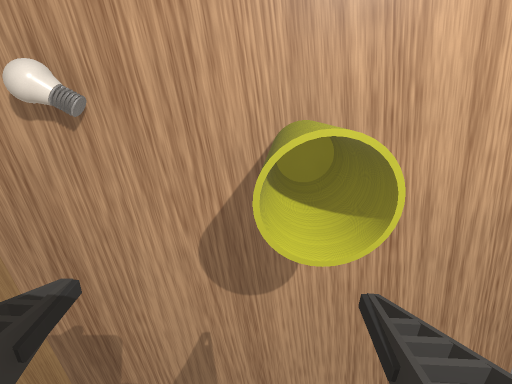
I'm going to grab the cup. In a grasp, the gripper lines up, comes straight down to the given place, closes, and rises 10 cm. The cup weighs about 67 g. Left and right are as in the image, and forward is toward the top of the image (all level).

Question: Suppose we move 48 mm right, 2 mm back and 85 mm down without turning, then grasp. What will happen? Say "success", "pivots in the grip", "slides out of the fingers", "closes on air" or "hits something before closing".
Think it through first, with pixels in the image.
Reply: Open fingertips: (250, 189) and (399, 196)
Their height above the table: 77 mm
Way in: clear.
The fingers overlap it by 20 mm from their tips.
Width at the pads: 75 mm
Once gripped, the pads press on it head-on.
Weight: about 67 g
Center of mass: (312, 172), 2 mm horizontally from the middle of where it's gripped
The pads can hold that.
Answer: success
